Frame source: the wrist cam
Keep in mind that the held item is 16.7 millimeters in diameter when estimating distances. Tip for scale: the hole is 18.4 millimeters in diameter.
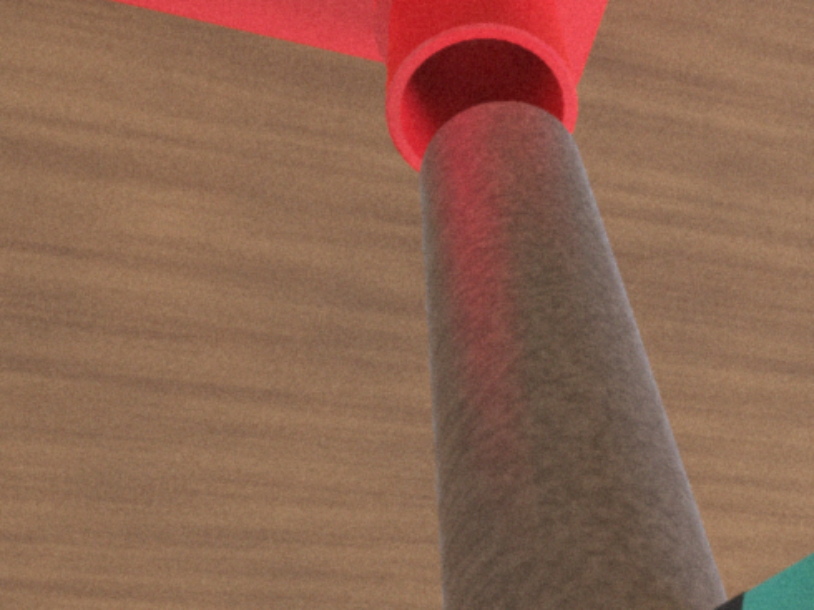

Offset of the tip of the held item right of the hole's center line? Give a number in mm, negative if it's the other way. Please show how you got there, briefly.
Tip at (501, 175), hole at (483, 111)
Gap along the axis ≈ 14.3 mm
Pushed straight in, it lands at (494, 110)
Its miss has a component of 11.1 px right
Scale that way ≈ 8.94 px/mm
Offset = 11.1 / 8.94 = 1.2 mm
Answer: 1.2
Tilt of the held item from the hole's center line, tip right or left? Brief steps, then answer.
Tip at (501, 175)
50 mm back along its center line: (563, 496)
If it were straight, that would be at (544, 549)
The difference has a component of 23.5 px right
At about 14.82 px/mm, that's 23.5 / 14.82 = 1.6 mm
Its back end leans asin(1.6 / 50) = 2° that way, so its tip points left
Answer: left
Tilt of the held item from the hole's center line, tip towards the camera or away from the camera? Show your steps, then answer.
If it were straight, the held item would be seen about 31° from end-on
It's seen about 26° from end-on
Its back end leans 31 - 26 = 5° towards the camera, so its tip points away from the camera
Answer: away
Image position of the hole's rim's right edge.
(564, 102)
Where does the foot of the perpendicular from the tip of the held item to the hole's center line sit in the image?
(489, 176)
